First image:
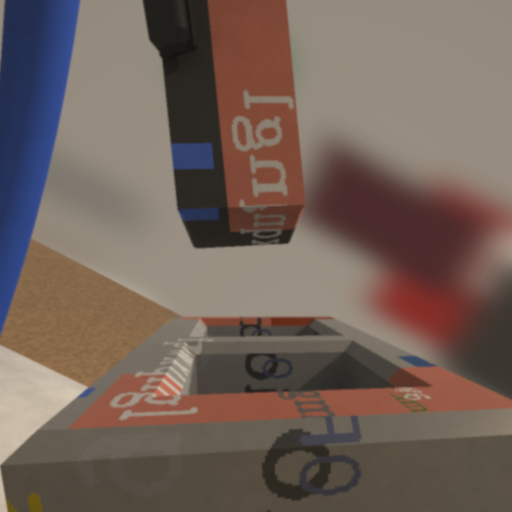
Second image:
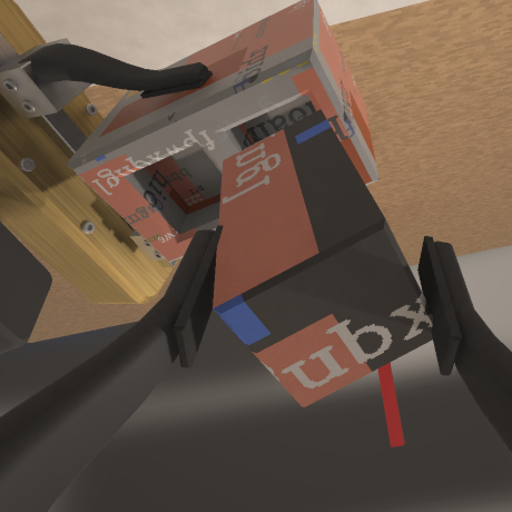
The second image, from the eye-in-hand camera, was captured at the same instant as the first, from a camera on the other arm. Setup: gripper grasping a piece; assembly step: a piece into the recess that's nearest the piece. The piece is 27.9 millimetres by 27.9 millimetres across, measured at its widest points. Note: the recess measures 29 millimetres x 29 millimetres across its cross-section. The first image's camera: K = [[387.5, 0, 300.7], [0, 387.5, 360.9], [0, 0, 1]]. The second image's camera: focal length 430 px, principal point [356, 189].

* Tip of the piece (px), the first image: [243, 231]
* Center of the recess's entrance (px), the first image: [262, 325]
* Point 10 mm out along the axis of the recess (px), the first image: [262, 285]
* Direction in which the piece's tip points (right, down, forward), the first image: [0.10, 1.00, 0.02]
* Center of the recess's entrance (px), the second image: [287, 152]
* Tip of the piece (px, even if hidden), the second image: [297, 176]
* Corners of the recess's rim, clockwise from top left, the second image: [223, 134], [307, 97], [347, 169], [271, 200]
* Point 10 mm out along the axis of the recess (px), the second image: [286, 170]
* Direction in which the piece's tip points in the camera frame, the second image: [-0.24, -0.45, 0.86]
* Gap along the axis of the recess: 23.1 mm
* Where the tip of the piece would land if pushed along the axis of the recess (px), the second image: [300, 133]
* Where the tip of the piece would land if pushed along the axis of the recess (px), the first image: [244, 322]
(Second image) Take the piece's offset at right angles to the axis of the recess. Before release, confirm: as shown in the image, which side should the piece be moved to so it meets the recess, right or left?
Left
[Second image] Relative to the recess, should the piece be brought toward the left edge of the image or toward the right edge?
It should be brought toward the left edge.
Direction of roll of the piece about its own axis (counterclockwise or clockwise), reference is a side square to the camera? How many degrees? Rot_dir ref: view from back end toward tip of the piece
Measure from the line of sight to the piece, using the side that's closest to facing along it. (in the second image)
Counterclockwise, 13°
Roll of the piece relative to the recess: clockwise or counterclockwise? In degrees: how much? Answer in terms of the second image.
Clockwise, 1°
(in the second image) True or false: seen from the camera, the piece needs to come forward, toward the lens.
False
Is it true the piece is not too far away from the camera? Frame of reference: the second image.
Yes
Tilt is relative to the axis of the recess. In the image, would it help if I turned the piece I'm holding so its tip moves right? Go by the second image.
Yes
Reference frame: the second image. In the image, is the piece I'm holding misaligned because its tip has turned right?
No
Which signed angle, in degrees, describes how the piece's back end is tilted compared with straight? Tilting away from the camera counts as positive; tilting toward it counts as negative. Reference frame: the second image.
-11°
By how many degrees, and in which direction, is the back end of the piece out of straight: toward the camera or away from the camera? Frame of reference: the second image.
11°, toward the camera
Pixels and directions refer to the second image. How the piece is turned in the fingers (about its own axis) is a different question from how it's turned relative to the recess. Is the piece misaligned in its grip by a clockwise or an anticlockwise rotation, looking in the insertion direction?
Anticlockwise
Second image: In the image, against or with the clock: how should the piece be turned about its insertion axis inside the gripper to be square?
with the clock
